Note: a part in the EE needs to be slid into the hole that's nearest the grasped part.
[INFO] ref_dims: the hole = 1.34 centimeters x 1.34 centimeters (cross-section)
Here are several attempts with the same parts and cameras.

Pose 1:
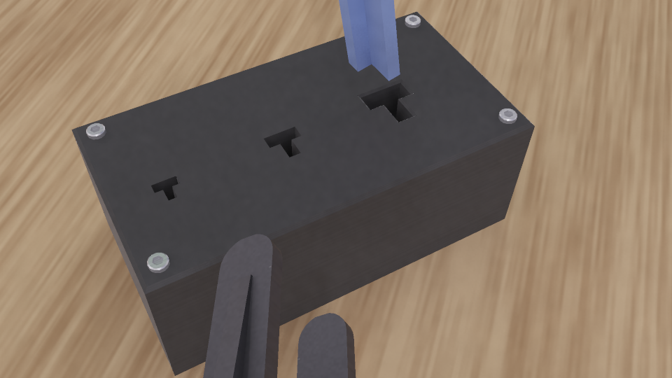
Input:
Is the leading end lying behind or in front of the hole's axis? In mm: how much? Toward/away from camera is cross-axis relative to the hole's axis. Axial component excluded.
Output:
In front, 2.6 mm
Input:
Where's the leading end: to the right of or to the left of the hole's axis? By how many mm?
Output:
Left, 4.2 mm
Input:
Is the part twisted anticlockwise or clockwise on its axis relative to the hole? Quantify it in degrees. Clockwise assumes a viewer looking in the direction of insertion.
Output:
Anticlockwise, 3.4°

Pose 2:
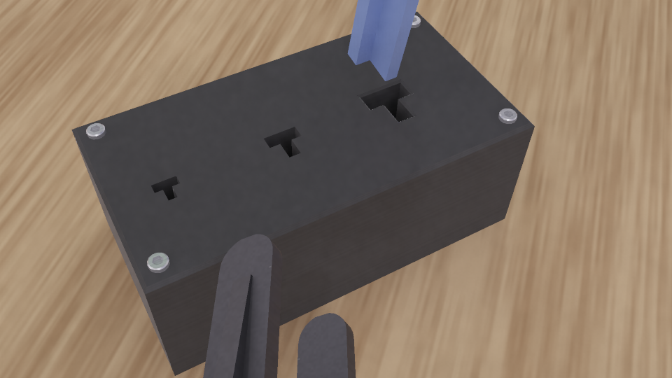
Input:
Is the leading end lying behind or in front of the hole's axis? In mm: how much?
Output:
In front, 1.1 mm
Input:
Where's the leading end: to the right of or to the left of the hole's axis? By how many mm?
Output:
Left, 4.8 mm
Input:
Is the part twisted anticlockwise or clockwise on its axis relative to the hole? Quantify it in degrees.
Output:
Anticlockwise, 1.1°

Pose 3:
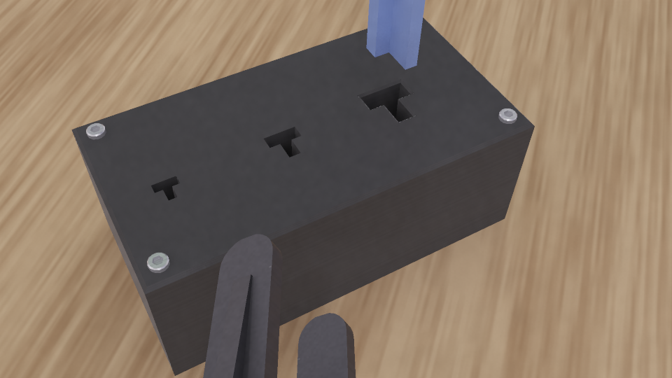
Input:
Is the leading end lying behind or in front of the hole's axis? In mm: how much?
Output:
0.0 mm
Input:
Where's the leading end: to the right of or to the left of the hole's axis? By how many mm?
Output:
0.0 mm
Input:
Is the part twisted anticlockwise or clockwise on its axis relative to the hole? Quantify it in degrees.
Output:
0.0°

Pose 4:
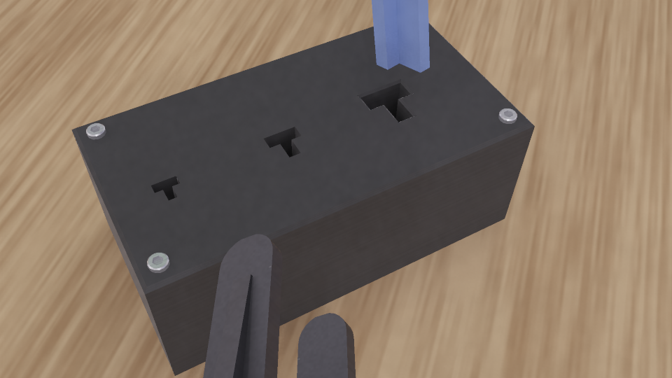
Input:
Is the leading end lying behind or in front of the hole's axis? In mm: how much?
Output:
Behind, 2.3 mm
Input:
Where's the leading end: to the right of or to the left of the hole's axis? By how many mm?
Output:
Right, 3.0 mm
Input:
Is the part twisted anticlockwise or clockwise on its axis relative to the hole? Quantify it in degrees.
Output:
Anticlockwise, 12.3°

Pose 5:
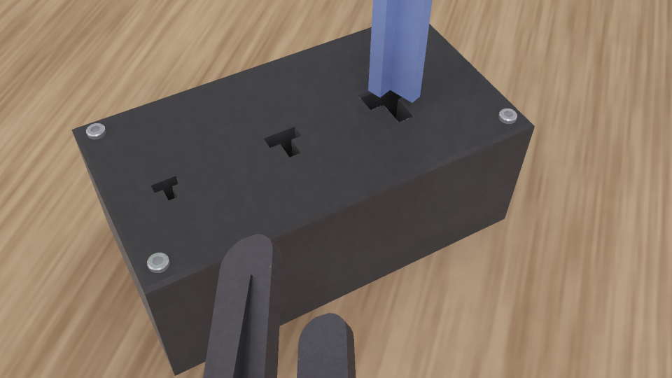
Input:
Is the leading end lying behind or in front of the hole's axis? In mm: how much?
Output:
Behind, 2.5 mm
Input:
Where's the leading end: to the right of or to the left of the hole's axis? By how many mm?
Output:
Right, 1.2 mm
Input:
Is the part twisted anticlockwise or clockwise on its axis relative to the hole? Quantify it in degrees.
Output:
Anticlockwise, 18.8°

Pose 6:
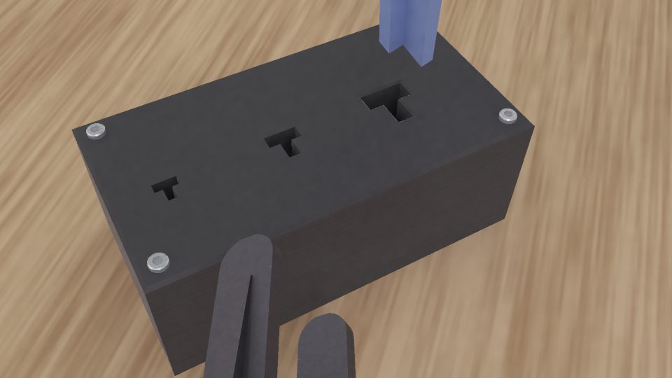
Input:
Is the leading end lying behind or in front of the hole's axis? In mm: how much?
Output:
In front, 2.0 mm
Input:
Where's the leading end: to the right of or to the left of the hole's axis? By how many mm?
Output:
Right, 3.4 mm
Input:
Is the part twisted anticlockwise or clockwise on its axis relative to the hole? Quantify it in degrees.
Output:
Anticlockwise, 4.7°

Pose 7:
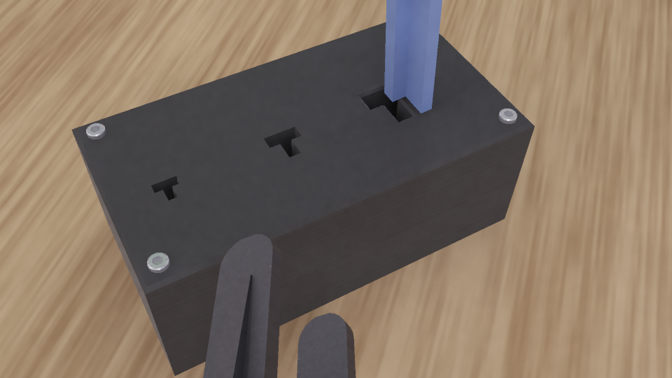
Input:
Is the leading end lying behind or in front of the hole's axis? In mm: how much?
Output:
Behind, 1.7 mm
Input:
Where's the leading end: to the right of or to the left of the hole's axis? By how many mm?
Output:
Right, 5.7 mm
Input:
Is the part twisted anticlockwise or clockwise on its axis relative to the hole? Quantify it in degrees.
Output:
0.0°
